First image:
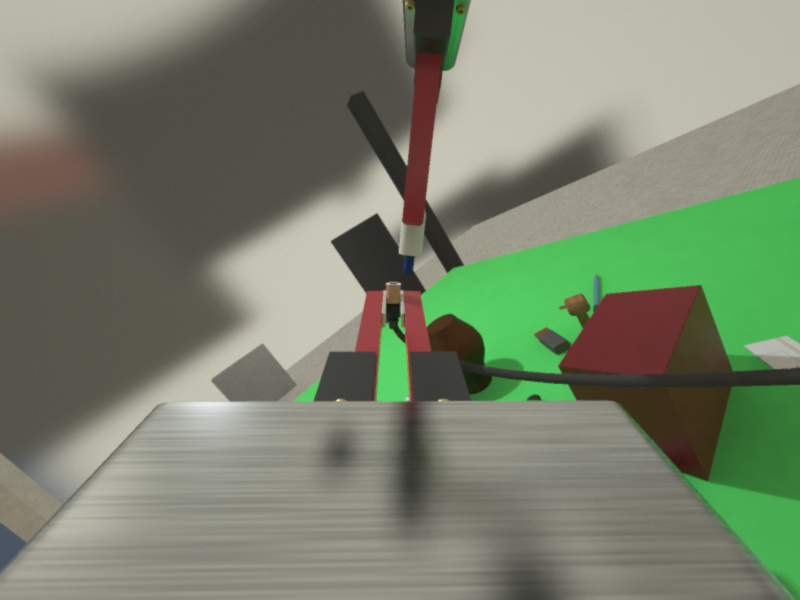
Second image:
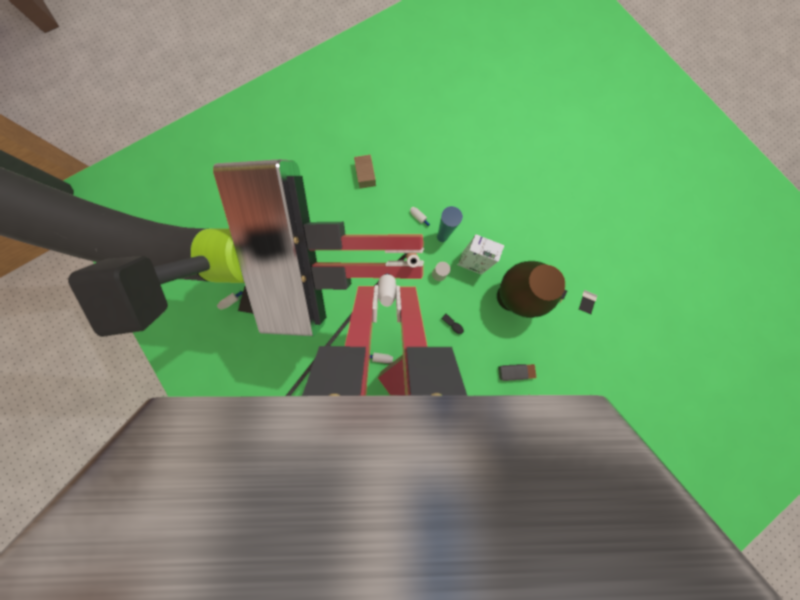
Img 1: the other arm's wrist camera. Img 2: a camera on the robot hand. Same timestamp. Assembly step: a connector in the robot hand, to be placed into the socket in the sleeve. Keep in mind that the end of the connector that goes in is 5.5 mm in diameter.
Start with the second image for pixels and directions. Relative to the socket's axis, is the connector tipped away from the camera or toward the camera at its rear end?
away
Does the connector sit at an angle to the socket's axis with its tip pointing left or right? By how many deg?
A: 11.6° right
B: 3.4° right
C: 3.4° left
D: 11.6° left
B
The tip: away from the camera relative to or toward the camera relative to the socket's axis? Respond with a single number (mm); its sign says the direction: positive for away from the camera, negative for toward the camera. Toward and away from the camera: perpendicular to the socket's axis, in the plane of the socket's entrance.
4
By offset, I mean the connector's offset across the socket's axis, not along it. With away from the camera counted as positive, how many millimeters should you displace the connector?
-4 mm
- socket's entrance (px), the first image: (393, 283)
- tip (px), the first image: (407, 274)
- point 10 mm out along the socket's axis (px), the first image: (393, 268)
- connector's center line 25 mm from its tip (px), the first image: (412, 228)
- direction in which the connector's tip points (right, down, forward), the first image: [-0.10, 0.96, 0.27]
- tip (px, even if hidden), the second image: (387, 276)
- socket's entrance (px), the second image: (413, 261)
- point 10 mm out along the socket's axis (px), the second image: (415, 264)
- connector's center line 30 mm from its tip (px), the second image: (387, 294)
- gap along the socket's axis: 9 mm
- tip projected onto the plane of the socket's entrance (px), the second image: (386, 272)
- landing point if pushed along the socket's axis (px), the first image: (407, 290)
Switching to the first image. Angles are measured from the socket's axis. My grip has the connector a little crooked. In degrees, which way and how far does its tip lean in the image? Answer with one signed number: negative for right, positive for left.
4.8°
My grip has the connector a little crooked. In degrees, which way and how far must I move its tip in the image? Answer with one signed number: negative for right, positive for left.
-4.8°
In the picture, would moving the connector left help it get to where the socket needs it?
Yes
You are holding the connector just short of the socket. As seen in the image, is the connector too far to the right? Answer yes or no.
Yes
